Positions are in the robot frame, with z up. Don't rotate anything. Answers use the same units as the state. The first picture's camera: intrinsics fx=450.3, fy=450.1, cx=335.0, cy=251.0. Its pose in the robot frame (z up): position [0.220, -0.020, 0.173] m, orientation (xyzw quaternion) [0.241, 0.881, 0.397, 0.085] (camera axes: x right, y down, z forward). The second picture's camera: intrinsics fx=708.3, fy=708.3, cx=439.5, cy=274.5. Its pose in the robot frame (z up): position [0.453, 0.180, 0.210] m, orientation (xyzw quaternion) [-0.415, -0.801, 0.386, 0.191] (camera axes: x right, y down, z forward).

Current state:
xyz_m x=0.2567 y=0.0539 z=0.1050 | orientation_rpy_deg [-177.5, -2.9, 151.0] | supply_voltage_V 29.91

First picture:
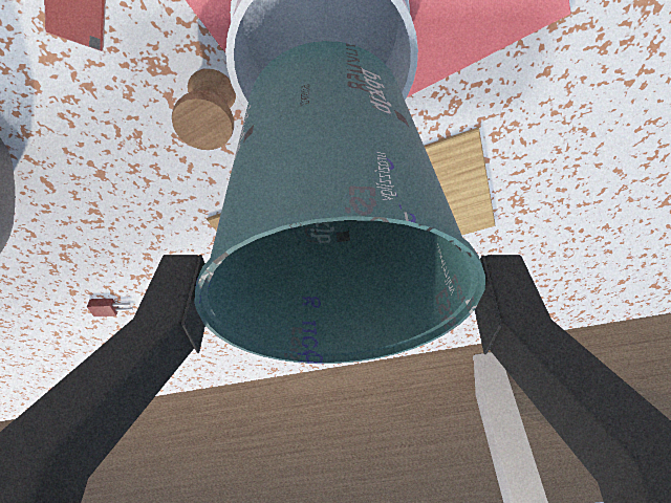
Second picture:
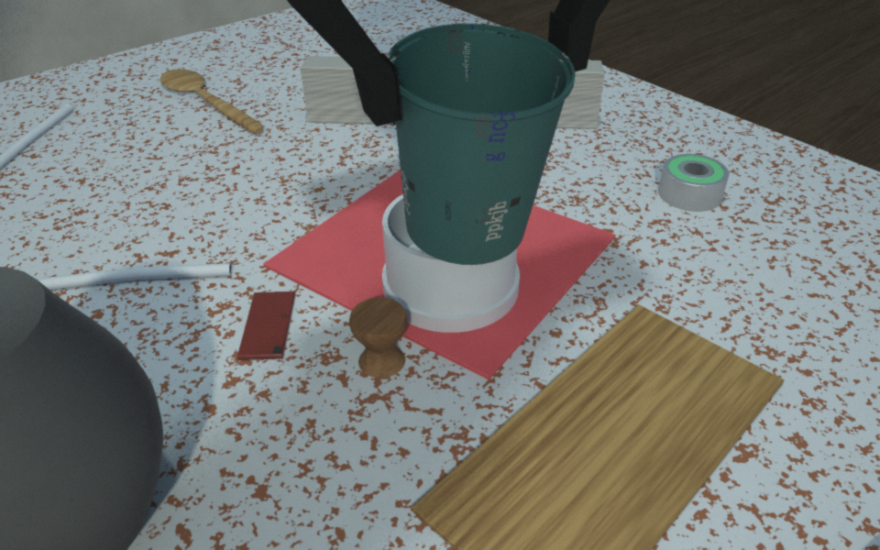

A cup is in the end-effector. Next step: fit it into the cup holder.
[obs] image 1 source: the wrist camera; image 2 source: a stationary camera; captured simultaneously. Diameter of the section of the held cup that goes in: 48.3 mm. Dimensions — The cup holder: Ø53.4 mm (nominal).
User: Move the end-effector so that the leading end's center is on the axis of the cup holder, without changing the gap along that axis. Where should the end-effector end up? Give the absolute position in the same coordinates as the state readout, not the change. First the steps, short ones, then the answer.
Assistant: Now at x=0.2567 y=0.0539 z=0.1050
Move by x=-0.0059 y=-0.0116 z=0.0000
x: 0.2567 - 0.0059 = 0.2508
y: 0.0539 - 0.0116 = 0.0423
z: 0.1050 + 0.0000 = 0.1050
So: x=0.2508 y=0.0423 z=0.1050

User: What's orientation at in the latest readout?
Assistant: [-177.5, -2.9, 151.0]

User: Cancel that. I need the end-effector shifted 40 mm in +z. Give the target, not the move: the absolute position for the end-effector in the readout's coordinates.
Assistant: x=0.2567 y=0.0539 z=0.1450
